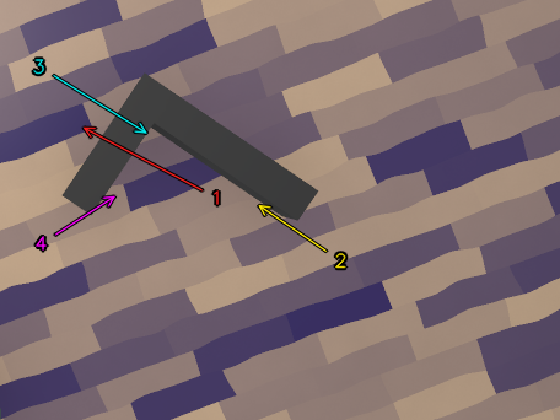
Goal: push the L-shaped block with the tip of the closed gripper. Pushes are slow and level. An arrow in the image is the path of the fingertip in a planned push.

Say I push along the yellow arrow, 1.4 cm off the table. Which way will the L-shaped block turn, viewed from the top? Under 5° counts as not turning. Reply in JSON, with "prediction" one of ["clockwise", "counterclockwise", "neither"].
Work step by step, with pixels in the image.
The push goes from [326, 251] to [259, 205].
In the image, it goes mostly left.
The center of mass is at [178, 152].
The push's line passes through the center of mass.
Pushing left, through the center of mass, slides it with almost no turn.
Answer: {"prediction": "neither"}
